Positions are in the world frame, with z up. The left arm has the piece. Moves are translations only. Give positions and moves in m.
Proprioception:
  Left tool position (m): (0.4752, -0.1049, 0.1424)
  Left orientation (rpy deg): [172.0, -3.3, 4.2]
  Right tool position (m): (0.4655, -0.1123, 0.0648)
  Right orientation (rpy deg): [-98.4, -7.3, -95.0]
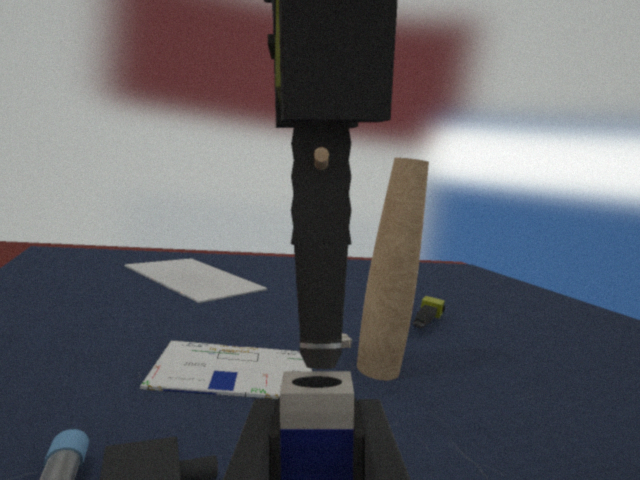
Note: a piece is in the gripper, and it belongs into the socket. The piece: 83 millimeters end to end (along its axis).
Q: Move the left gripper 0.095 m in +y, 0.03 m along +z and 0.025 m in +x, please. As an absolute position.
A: (0.5002, -0.0099, 0.1724)
